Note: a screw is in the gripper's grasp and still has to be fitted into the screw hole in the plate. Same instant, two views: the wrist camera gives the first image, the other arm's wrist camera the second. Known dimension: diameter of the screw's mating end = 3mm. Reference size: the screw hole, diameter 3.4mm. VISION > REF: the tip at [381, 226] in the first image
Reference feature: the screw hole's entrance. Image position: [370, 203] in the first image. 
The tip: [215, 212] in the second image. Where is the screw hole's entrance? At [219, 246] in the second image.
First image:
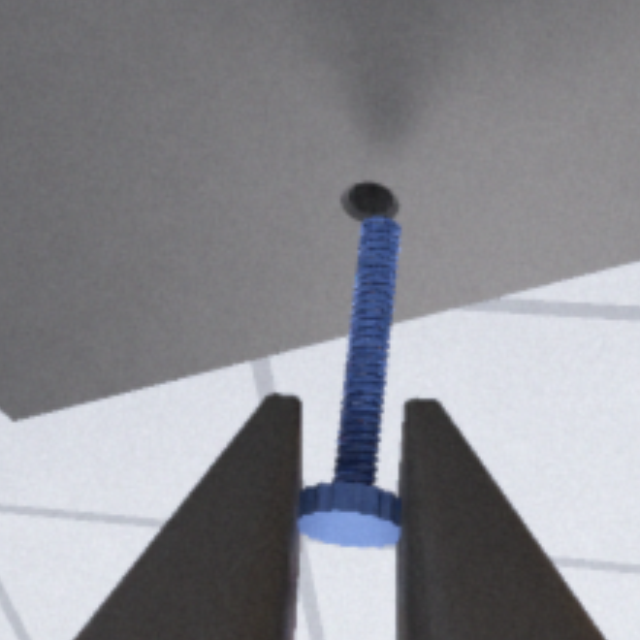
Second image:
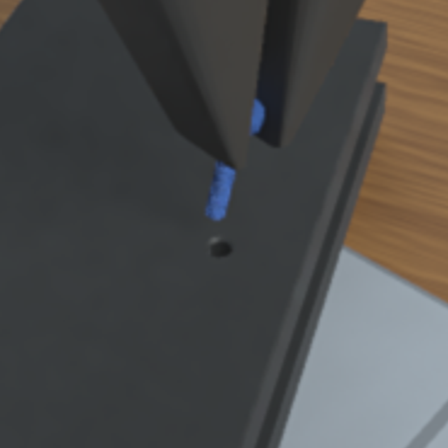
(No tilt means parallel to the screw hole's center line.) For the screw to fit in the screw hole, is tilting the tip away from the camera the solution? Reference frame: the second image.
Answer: No
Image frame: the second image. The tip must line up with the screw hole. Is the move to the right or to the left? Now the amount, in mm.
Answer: 0 mm
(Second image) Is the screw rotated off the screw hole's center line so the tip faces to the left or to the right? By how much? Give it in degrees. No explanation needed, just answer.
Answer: 11 degrees left
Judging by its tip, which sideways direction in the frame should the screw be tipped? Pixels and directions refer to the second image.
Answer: Right
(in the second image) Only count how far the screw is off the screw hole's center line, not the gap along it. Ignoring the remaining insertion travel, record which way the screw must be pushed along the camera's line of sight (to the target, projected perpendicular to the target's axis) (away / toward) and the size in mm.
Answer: Toward, 3 mm
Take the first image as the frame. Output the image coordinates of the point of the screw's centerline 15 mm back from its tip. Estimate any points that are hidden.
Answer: [361, 418]
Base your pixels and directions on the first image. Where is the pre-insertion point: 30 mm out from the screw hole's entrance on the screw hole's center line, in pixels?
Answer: [298, 546]
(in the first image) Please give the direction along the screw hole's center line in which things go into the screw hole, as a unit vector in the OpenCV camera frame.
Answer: [0.17, -0.74, 0.65]
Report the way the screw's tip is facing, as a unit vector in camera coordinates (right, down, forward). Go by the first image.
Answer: [0.11, -0.88, 0.47]
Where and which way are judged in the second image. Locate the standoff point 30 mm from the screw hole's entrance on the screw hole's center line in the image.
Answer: [211, 89]
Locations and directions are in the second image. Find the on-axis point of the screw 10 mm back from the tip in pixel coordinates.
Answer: [225, 168]
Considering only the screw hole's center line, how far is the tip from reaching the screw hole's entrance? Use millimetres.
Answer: 4 mm
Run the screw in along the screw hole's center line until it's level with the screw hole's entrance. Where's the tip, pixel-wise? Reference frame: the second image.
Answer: [216, 234]
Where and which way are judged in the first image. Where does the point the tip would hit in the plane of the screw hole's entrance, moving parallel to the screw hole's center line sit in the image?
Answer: [389, 182]
